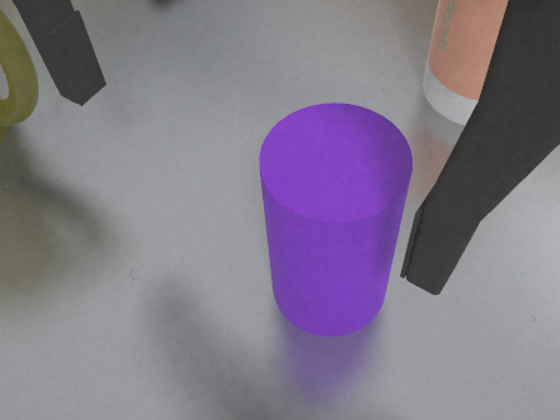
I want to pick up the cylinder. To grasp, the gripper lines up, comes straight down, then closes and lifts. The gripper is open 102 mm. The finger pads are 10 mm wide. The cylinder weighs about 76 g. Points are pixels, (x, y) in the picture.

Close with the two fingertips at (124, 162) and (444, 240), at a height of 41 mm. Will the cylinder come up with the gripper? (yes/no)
yes
